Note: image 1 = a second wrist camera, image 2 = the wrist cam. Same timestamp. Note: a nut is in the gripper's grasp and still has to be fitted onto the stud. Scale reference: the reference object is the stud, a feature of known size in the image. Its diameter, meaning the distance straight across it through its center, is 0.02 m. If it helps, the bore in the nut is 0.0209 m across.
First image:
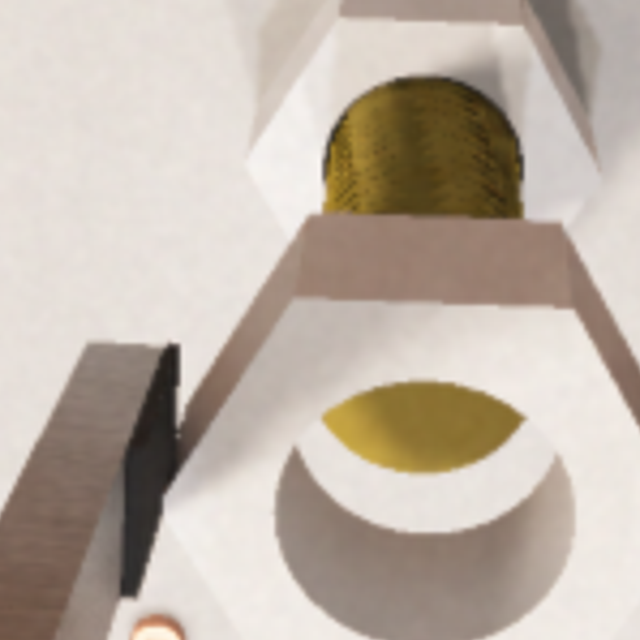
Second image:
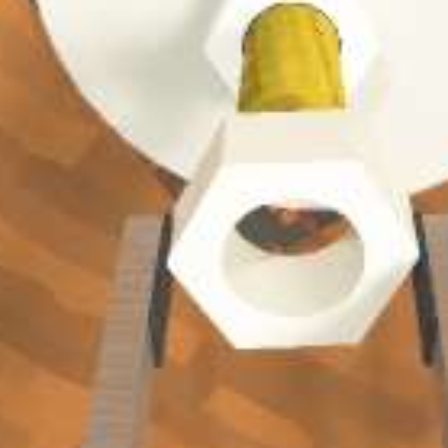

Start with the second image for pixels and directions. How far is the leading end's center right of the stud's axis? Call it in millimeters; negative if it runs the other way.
-0.1
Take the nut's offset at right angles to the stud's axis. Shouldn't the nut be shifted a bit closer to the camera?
Yes
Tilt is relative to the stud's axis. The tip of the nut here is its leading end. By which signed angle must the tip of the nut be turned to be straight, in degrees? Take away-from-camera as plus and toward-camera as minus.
+2°
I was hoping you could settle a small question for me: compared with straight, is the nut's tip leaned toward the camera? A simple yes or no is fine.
Yes
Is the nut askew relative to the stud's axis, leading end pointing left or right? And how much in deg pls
Left, 1°
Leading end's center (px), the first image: (427, 412)
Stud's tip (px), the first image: (422, 376)
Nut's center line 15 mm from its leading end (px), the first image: (424, 504)
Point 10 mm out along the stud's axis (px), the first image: (422, 433)
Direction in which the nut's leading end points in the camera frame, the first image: [0.06, -0.36, 0.93]
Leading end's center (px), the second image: (291, 201)
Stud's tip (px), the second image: (291, 142)
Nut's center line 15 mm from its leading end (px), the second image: (293, 252)
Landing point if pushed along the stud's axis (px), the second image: (291, 163)
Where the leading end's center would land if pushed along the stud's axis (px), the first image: (427, 333)
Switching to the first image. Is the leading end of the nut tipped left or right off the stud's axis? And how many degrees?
Right, 1°
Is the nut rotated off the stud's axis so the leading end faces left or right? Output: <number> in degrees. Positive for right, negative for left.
1
